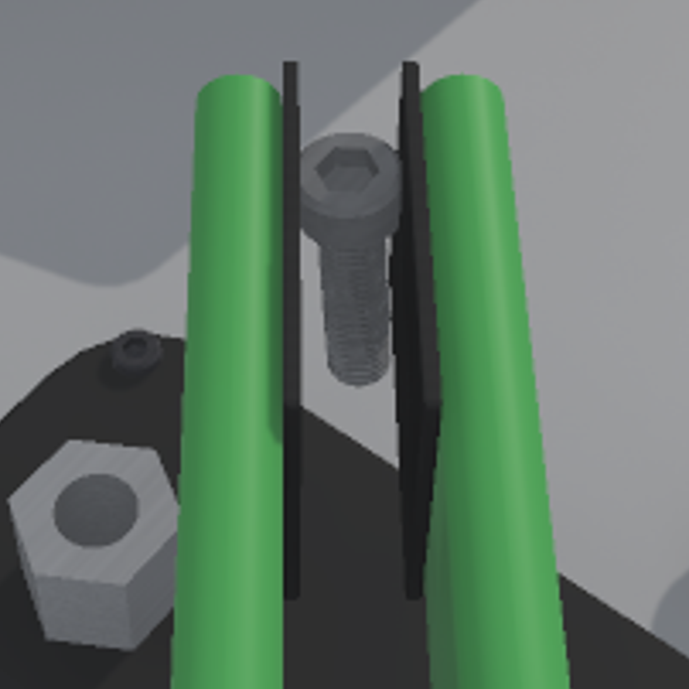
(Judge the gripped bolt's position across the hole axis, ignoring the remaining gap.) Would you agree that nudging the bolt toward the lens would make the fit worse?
No

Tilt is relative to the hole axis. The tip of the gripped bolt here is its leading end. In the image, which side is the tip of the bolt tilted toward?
Right

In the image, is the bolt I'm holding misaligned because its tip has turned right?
Yes

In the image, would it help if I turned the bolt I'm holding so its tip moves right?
No

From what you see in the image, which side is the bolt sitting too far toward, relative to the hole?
The right

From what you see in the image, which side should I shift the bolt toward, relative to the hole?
The left

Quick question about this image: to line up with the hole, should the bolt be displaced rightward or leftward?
It should be displaced leftward.
